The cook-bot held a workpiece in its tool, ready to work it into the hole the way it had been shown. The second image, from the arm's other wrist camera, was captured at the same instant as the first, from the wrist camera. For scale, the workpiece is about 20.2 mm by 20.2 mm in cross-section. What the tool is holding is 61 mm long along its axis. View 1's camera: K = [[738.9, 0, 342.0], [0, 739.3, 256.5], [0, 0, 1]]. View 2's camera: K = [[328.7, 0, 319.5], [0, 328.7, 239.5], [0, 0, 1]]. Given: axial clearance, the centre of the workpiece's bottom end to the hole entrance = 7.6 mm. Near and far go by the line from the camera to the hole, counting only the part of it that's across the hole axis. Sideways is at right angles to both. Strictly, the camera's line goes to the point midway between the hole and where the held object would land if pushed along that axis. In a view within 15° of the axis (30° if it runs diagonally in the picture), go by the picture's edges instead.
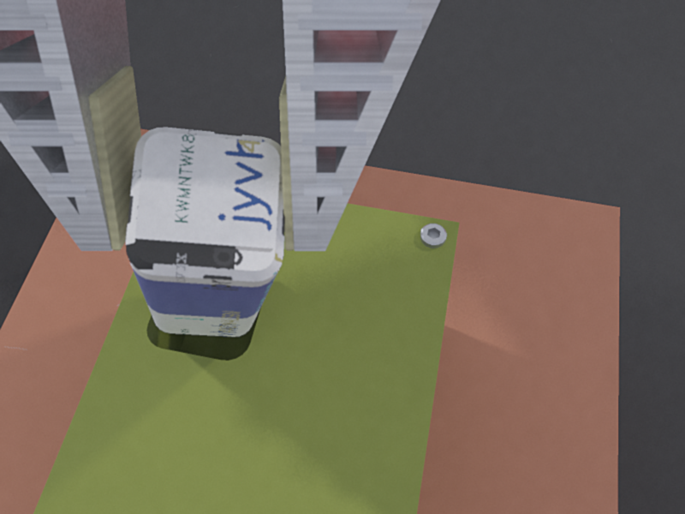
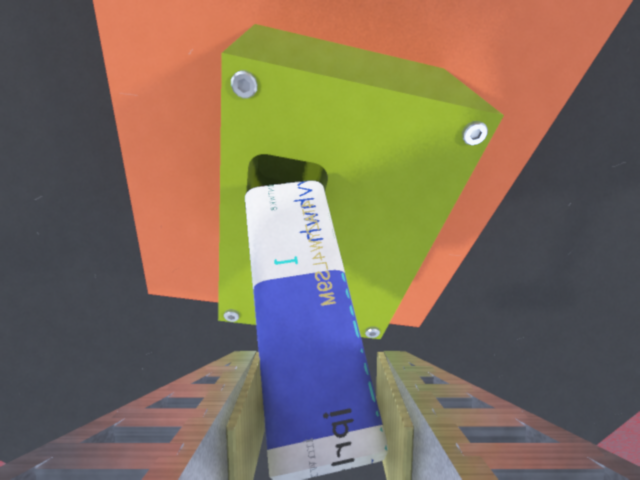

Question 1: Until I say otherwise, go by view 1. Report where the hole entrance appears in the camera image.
(207, 307)

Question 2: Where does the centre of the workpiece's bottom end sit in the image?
(206, 287)

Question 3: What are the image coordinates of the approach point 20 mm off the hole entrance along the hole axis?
(192, 259)

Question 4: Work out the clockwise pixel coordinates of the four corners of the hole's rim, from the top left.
(174, 254), (271, 272), (244, 364), (140, 344)

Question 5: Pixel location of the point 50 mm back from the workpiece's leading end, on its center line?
(208, 223)

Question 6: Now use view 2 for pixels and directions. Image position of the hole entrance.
(285, 193)

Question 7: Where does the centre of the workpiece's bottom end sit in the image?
(285, 205)

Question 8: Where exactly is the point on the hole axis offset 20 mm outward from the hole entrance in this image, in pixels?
(279, 235)

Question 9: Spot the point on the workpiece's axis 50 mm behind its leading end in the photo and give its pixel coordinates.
(318, 403)

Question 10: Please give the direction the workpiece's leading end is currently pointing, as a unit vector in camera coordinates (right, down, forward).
[-0.18, -0.83, 0.52]

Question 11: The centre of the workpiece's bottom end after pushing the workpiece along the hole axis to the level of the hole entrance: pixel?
(287, 191)

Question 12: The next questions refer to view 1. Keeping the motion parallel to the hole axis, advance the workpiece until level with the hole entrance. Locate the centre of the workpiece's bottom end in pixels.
(211, 304)

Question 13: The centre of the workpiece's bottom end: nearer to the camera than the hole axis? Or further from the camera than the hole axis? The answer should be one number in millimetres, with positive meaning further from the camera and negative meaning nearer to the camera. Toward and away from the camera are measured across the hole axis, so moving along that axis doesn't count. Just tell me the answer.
0.4

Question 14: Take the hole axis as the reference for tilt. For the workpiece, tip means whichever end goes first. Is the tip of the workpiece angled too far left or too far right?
Too far left

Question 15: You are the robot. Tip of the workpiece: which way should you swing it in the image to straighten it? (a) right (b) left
a

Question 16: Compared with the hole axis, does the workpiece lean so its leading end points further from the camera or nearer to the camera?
further

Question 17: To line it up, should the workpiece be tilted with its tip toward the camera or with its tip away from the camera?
Tilt it 21° with its tip toward the camera.

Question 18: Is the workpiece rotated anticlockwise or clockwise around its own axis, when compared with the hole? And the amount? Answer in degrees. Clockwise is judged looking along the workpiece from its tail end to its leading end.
anticlockwise, 12°

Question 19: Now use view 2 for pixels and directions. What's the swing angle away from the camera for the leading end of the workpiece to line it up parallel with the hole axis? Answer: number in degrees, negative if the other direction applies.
17
